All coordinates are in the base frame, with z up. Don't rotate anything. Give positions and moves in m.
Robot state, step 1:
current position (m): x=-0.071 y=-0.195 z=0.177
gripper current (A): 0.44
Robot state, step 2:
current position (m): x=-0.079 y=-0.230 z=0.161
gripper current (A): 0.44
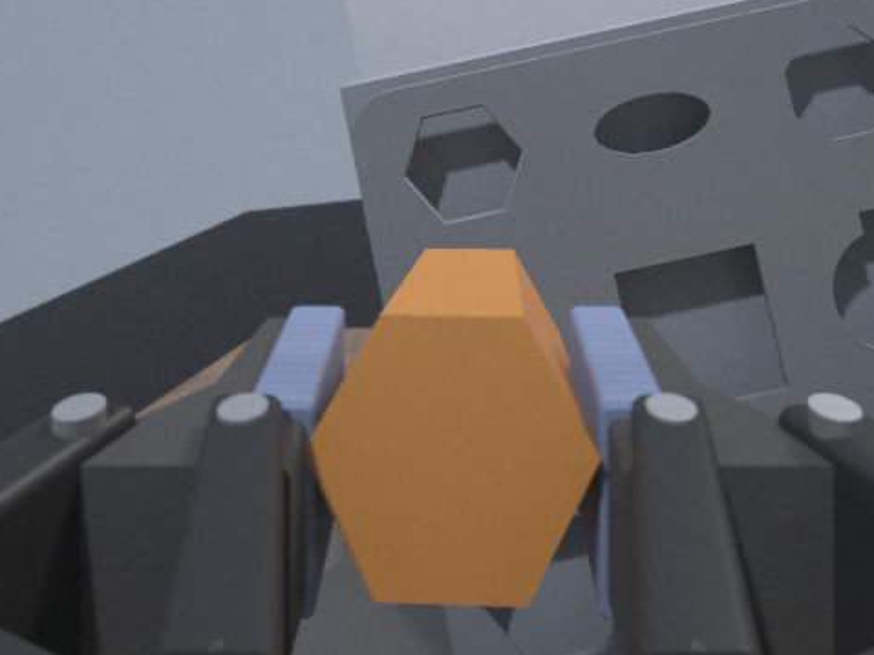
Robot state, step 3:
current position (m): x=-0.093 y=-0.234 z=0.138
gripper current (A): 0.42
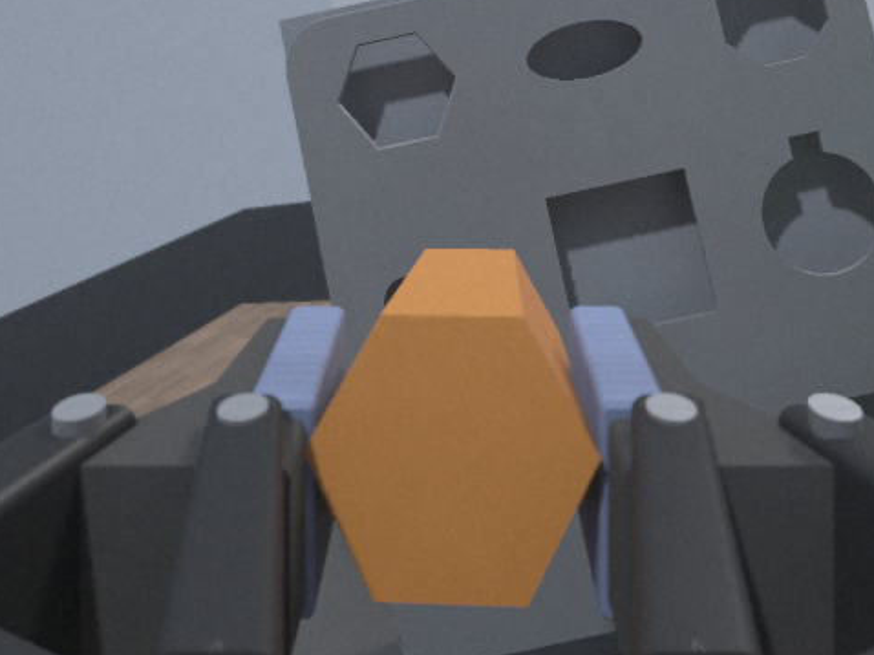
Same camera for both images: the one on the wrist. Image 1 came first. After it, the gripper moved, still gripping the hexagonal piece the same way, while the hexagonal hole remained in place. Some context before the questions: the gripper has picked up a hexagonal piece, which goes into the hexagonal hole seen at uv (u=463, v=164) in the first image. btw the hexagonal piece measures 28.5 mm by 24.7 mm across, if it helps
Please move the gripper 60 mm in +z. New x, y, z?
x=-0.093 y=-0.234 z=0.198
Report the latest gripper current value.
0.42 A
